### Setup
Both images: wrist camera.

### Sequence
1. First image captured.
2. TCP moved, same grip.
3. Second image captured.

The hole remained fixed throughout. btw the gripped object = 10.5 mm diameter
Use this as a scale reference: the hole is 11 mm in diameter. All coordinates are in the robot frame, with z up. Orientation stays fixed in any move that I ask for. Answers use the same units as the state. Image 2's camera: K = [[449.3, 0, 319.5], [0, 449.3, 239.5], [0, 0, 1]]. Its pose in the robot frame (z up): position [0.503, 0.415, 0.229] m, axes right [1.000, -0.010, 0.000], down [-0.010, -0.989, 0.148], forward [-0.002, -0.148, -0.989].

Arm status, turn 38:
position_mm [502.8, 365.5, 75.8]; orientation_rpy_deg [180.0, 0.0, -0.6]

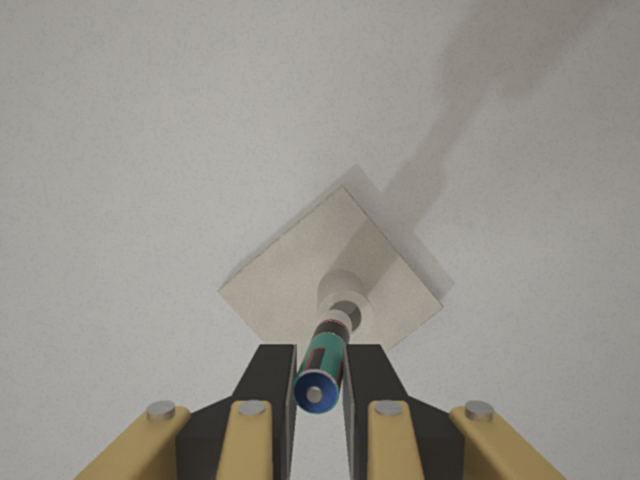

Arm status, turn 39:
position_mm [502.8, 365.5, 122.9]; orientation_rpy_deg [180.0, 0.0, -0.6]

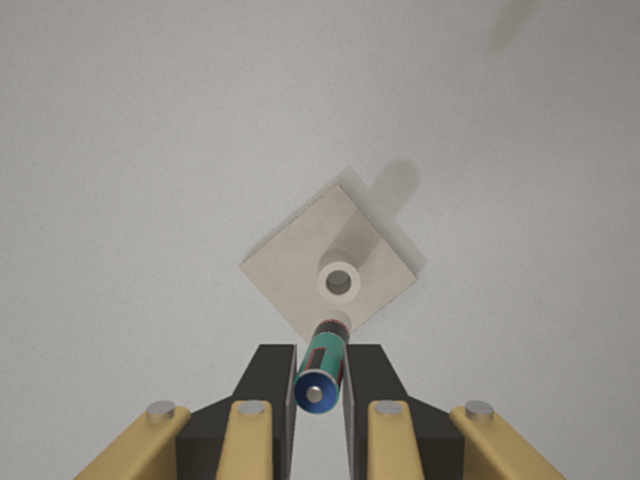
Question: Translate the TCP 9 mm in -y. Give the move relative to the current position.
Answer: [0.0, -9.0, 0.0]
